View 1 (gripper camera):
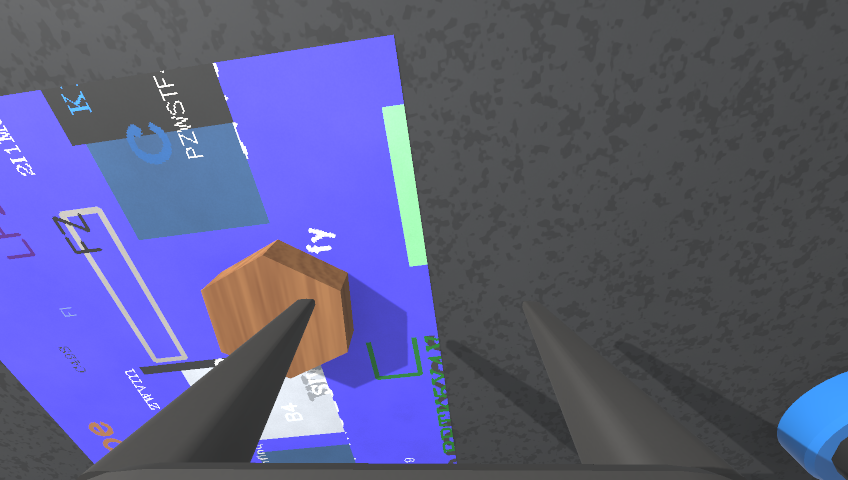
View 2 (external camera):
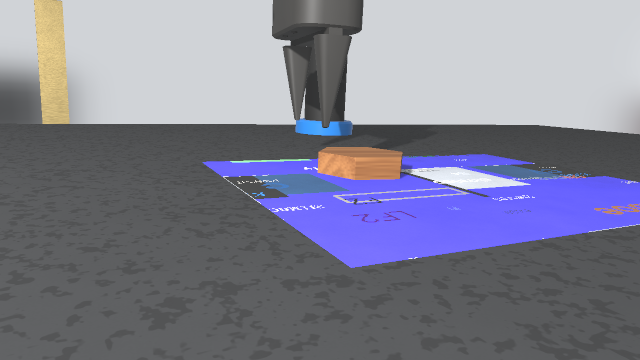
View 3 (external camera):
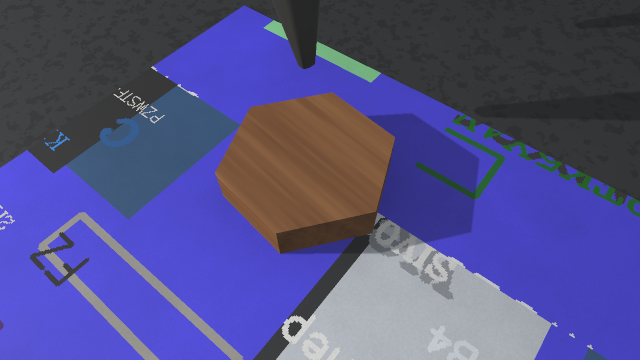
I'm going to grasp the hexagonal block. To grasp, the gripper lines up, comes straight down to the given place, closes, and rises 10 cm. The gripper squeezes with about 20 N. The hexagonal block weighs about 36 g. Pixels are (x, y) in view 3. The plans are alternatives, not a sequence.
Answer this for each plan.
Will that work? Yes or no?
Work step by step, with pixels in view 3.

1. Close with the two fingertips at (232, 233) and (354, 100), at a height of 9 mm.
Way in: clear.
The fingers overlap it by 7 mm from their tips.
Width at the pads: 65 mm
Once gripped, the pads press on it about 10° from head-on.
Weight: about 36 g
Center of mass: (308, 166), 5 mm horizontally from the middle of where it's gripped
The pads can hold that.
Answer: Yes

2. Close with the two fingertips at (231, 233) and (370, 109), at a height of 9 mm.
Way in: clear.
The fingers overlap it by 7 mm from their tips.
Width at the pads: 64 mm
Once gripped, the pads press on it about 5° from head-on.
Weight: about 36 g
Center of mass: (308, 166), 2 mm horizontally from the middle of where it's gripped
The pads can hold that.
Answer: Yes
